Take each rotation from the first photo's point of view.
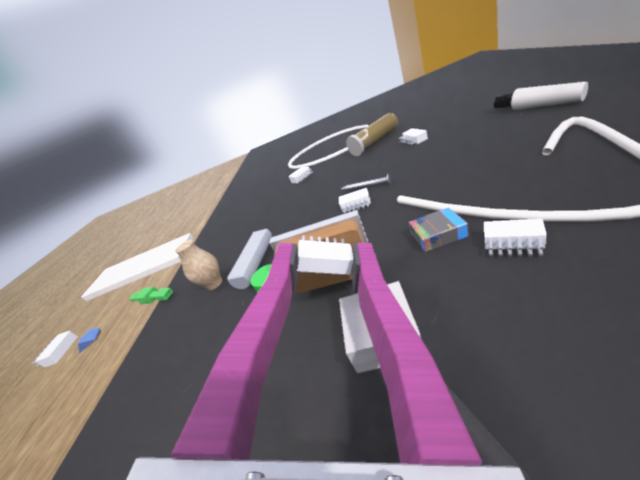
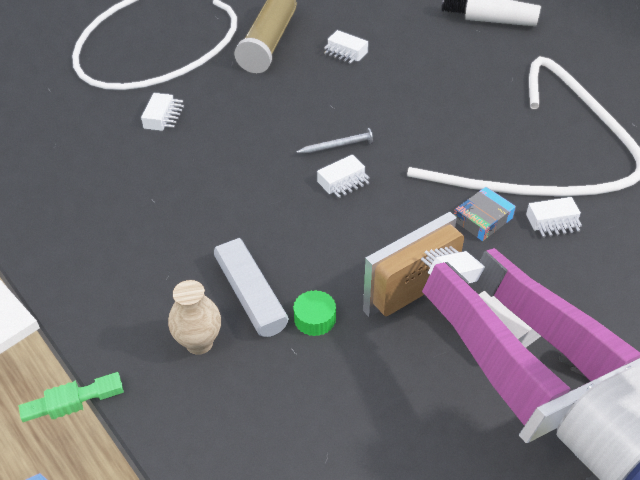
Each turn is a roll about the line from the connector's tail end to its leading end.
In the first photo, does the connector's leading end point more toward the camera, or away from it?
Away
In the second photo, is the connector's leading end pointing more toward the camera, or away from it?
Away
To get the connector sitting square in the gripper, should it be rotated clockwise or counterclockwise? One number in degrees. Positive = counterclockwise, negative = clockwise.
7.8
